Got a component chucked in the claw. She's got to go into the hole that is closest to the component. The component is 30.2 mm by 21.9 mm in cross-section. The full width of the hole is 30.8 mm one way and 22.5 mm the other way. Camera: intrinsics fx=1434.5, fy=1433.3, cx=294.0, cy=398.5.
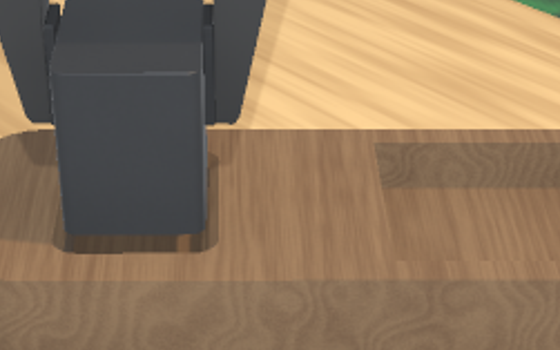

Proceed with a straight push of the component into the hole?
Yes. It's lined up and straight, so slide it straight in.
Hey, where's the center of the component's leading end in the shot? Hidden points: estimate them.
(138, 188)
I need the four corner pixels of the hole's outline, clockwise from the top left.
(77, 154), (209, 154), (207, 247), (61, 248)
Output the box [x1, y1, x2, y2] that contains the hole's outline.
[61, 154, 209, 248]
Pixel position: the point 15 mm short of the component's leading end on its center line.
(134, 102)
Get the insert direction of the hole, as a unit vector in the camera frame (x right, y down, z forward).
[-0.02, 0.80, 0.61]
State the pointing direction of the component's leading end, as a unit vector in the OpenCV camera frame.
[-0.02, 0.80, 0.60]
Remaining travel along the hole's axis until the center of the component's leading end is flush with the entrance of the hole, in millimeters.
2 mm
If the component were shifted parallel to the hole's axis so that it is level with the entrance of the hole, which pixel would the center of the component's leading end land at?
(139, 198)
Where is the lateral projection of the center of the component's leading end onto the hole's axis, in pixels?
(138, 188)
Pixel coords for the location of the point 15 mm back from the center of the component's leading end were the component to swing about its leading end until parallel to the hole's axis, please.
(134, 103)
